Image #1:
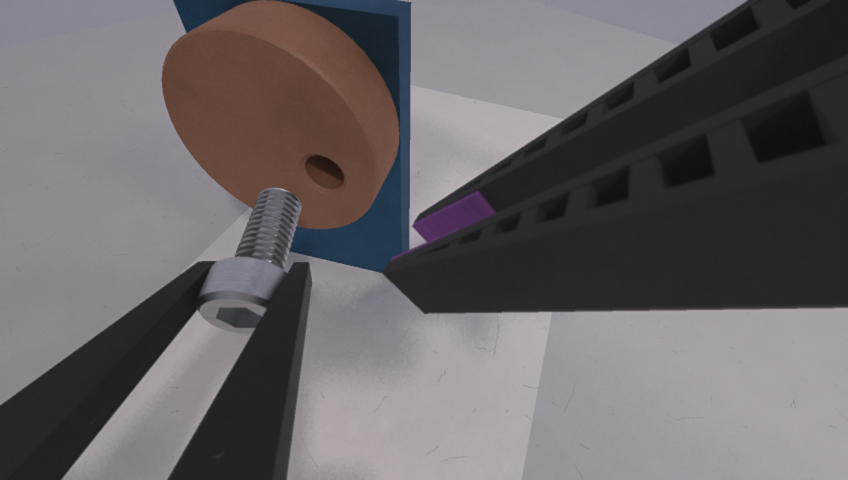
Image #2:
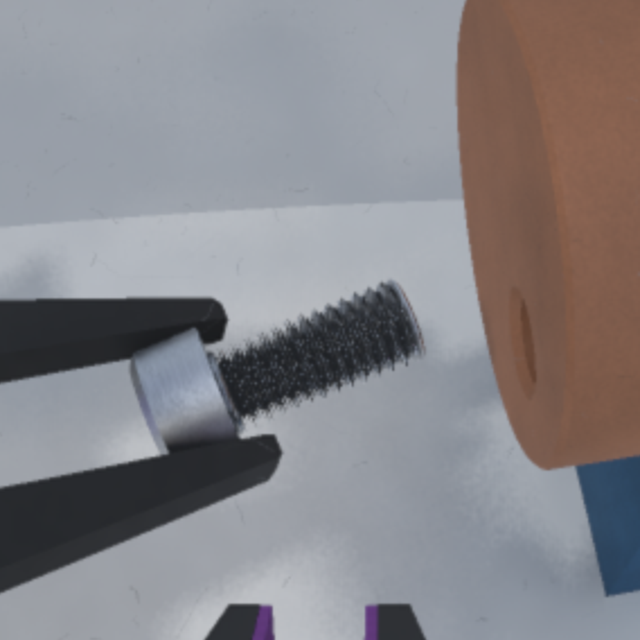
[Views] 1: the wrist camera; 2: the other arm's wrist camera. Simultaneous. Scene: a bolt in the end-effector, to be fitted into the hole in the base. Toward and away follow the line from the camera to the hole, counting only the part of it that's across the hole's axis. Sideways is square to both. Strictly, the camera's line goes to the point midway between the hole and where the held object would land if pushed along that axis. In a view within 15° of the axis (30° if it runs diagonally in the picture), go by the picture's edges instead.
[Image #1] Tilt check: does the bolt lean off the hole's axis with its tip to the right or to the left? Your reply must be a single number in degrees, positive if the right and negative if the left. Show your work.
Tip at (280, 201)
30 mm back along its center line: (258, 266)
If it were straight, that would be at (234, 262)
The difference has a component of 22.3 px to the right
At about 3.32 px/mm, that's 22.3 / 3.32 = 6.7 mm
Its rear end leans asin(6.7 / 30) = 13° that way, so its tip points to the left
Answer: -13
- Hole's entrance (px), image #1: (322, 175)
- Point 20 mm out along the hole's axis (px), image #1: (299, 208)
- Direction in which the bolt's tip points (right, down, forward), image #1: [-0.01, -0.78, 0.63]
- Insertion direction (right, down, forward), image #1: [0.25, -0.73, 0.64]
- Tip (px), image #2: (408, 318)
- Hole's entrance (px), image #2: (522, 342)
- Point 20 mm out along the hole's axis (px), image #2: (409, 358)
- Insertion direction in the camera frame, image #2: [0.99, -0.14, 0.04]
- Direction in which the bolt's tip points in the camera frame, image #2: [0.92, -0.37, 0.14]
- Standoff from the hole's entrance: 19.1 mm
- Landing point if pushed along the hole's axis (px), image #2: (512, 304)
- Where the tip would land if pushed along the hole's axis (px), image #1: (304, 171)
